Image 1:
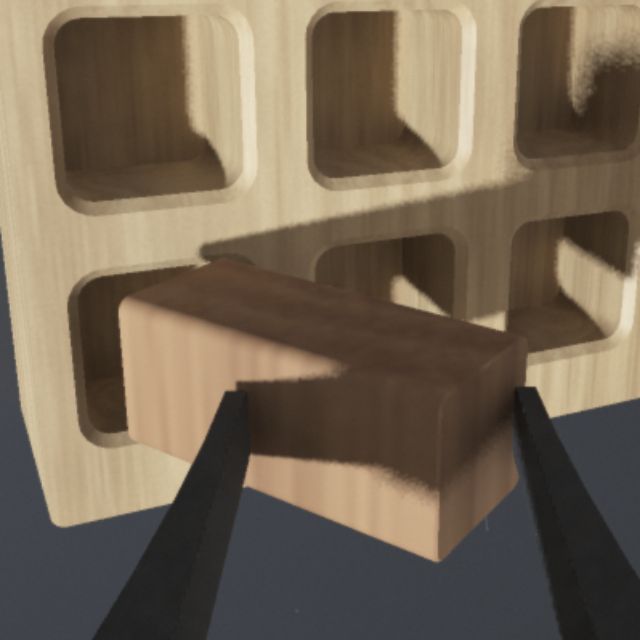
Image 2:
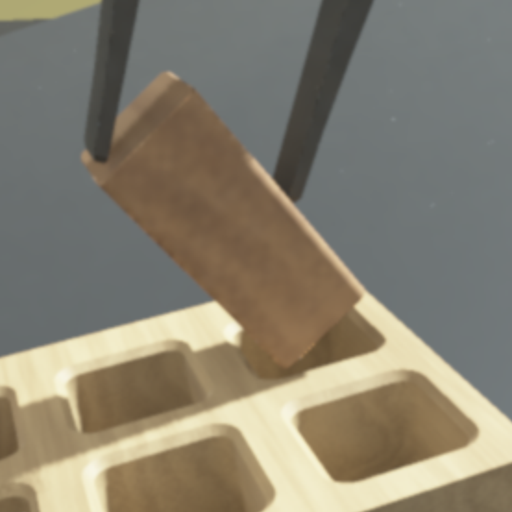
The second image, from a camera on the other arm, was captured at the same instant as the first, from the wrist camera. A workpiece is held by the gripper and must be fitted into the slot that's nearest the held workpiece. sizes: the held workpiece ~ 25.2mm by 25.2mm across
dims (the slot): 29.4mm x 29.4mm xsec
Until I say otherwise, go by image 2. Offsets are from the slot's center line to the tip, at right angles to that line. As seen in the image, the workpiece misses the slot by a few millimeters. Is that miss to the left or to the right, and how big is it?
To the right, 1.6 mm
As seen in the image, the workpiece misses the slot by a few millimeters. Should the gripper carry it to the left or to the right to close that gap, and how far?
To the left, 1.6 mm
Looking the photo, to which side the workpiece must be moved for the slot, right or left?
Left
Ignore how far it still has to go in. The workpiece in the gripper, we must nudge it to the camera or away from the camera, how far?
Away from the camera, 3.7 mm.
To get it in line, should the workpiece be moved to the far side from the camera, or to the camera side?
To the far side from the camera, 3.7 mm.
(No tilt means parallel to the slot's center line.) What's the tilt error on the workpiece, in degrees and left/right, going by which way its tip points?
30° right
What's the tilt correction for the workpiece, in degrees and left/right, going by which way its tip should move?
30° left
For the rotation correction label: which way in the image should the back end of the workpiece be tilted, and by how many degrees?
Right, 30°
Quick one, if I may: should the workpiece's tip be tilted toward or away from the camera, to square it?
Toward
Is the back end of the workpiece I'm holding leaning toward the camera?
Yes.
